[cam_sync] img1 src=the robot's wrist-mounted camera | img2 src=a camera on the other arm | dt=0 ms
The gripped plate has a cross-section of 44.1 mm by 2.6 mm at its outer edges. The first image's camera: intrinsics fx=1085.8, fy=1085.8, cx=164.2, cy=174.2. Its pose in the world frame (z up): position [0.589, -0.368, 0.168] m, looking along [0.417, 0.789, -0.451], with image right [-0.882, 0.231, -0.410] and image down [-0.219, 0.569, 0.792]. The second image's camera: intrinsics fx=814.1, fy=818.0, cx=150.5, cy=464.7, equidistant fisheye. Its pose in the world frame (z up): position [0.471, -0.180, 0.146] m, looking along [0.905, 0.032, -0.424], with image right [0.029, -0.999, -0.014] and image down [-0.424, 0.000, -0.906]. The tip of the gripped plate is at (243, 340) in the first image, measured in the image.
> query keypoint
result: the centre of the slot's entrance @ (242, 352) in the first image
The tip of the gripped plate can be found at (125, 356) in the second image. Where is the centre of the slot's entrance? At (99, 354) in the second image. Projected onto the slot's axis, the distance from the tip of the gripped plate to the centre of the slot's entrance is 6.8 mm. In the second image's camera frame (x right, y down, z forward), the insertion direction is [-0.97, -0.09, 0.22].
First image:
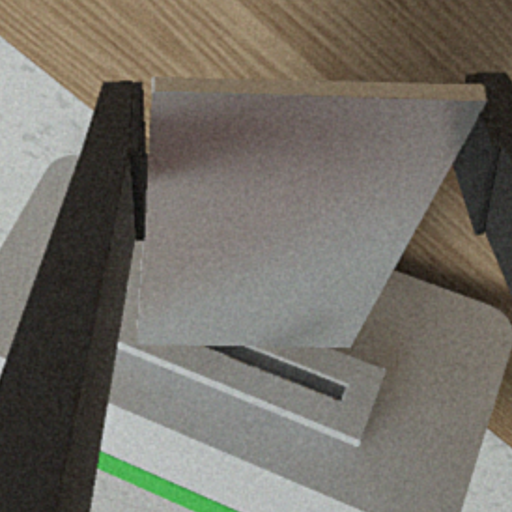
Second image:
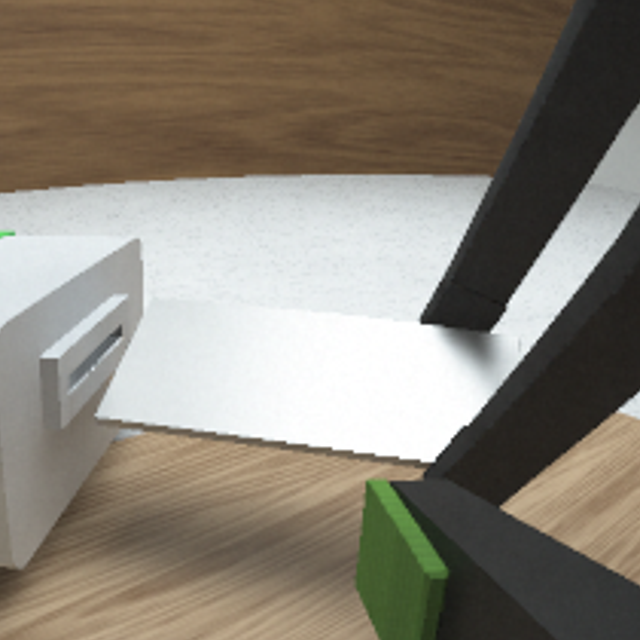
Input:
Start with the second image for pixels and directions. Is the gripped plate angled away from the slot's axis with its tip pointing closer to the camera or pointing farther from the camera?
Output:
Farther

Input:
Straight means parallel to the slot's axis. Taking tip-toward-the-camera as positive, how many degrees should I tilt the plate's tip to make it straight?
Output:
5 degrees

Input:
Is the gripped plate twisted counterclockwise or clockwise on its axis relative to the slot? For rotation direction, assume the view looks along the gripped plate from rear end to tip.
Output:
Counterclockwise

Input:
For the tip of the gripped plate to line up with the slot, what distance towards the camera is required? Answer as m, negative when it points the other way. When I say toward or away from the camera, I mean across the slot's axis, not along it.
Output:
0.0000
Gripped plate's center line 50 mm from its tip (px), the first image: (275, 234)
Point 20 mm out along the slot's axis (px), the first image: (244, 314)
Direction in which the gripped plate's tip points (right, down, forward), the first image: [-0.04, 0.49, 0.87]
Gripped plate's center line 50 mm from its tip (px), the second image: (331, 379)
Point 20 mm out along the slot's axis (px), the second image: (179, 359)
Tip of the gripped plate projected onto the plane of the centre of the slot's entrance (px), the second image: (99, 355)
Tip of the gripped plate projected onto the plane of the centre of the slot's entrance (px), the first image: (243, 352)
